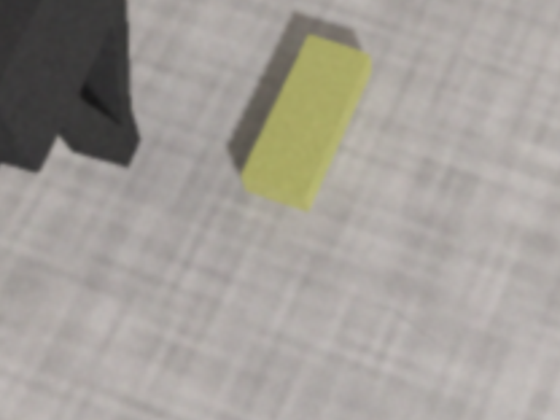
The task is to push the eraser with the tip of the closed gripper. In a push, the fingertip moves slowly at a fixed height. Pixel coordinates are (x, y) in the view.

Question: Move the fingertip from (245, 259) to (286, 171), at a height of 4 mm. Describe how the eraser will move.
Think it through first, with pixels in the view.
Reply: In the view, it goes mostly up.
The center of mass is at (308, 121).
The push's line passes through the center of mass.
Pushing up, through the center of mass, slides it with almost no turn.
Answer: It slides along with almost no turn.
